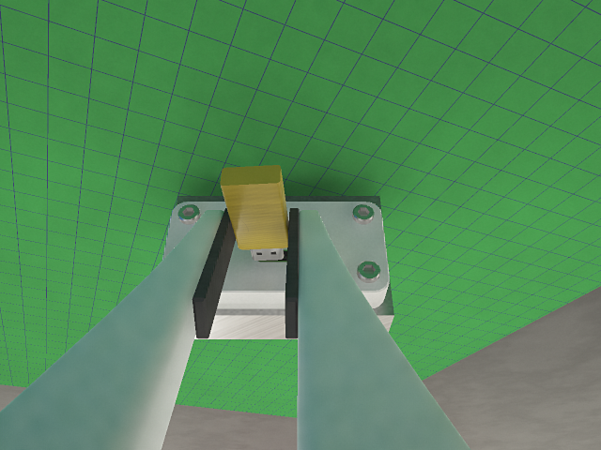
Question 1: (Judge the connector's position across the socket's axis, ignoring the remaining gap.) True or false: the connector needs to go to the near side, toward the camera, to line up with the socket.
False
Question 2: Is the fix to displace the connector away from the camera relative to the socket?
Yes
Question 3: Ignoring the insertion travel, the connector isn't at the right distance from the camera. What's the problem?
It's too close to the camera.
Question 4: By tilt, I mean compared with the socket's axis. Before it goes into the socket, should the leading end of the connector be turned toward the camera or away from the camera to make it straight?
away
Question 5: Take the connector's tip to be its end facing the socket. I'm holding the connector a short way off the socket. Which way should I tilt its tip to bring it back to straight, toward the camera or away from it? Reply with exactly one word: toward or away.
away
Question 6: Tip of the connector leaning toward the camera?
Yes
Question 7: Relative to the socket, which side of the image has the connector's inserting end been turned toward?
Right
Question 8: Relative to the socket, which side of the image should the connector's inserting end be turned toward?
Left
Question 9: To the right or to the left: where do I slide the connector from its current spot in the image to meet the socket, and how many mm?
To the right, 1.5 mm
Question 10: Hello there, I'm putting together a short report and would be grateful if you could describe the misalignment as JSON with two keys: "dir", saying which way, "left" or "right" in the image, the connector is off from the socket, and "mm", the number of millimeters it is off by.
{"dir": "left", "mm": 1.5}
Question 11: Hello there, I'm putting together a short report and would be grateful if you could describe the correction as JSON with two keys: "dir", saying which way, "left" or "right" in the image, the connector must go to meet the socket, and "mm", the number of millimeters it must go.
{"dir": "right", "mm": 1.5}
